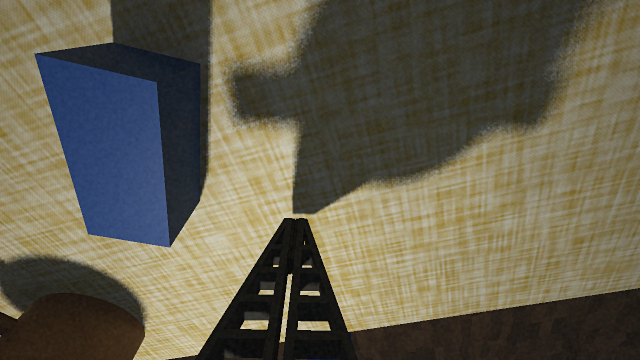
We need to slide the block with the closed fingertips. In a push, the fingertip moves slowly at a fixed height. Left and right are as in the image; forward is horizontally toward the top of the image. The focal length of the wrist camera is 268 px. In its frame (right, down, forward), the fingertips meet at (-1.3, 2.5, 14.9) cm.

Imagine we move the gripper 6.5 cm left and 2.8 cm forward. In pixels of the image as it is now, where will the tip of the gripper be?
(164, 183)

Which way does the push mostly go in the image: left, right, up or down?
left

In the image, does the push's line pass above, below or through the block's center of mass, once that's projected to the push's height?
Below it

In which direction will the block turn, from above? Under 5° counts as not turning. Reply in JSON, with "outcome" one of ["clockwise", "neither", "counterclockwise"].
{"outcome": "clockwise"}

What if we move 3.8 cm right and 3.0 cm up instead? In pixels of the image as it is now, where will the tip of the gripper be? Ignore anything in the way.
(373, 269)

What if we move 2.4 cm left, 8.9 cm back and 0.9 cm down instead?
(270, 305)
